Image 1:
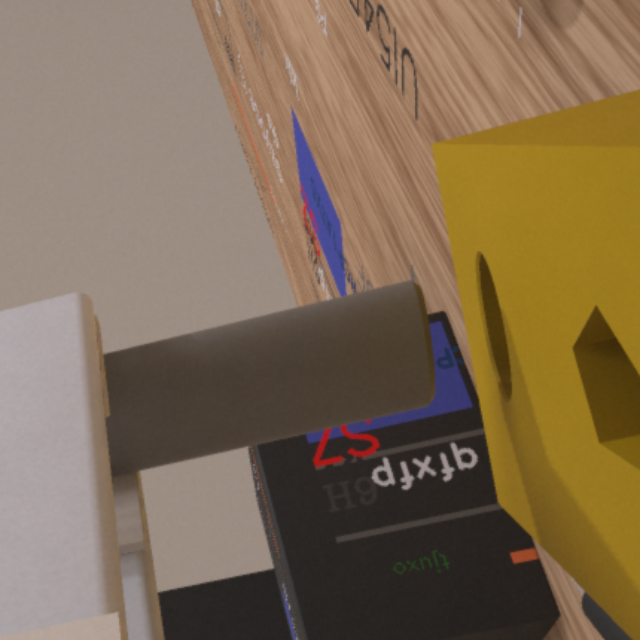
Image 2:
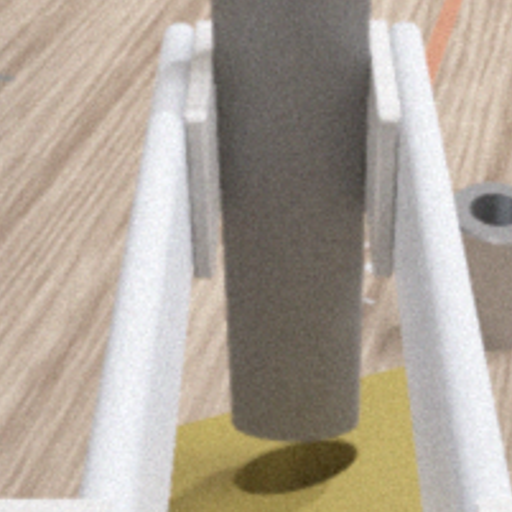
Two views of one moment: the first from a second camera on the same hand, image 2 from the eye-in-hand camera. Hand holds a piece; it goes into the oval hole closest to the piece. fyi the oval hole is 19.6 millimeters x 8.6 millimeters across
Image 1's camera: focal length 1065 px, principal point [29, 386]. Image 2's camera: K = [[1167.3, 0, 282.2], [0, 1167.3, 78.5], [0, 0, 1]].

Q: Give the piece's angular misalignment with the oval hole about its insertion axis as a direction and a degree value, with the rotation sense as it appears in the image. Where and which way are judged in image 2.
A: clockwise 19 deg
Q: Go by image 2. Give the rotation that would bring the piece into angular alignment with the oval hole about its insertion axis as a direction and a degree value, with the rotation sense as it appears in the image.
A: anticlockwise 19 deg
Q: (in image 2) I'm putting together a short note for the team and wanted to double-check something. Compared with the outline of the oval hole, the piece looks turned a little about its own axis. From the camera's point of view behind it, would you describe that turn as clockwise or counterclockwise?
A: Clockwise
